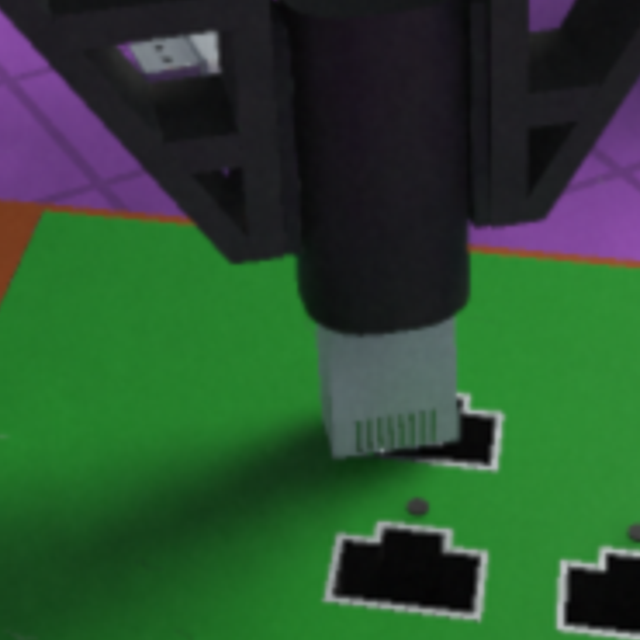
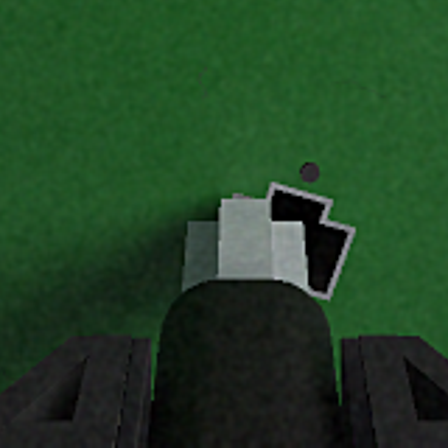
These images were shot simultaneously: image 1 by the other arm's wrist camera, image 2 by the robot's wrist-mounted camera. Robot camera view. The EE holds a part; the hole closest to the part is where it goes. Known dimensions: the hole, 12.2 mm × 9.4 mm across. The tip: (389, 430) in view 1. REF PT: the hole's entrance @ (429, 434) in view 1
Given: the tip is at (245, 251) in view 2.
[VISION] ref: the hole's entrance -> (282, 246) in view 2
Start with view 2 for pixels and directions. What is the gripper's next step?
Tilt the part's back end 2° to the right and 6° further from the camera, pivoting on its tip. Twist it 19° clockwise, as seen from its back end. Move the part 3.8 mm to the right and 0.5 mm further from the camera. Then slide it straight in.
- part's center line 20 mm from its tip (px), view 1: (380, 245)
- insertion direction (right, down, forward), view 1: [0.01, 0.84, 0.55]
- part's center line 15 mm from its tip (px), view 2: (245, 356)
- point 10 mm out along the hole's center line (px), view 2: (291, 321)
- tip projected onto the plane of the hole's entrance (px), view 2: (245, 246)
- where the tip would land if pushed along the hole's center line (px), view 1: (389, 437)

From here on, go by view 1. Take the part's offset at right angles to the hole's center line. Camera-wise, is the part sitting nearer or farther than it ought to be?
nearer
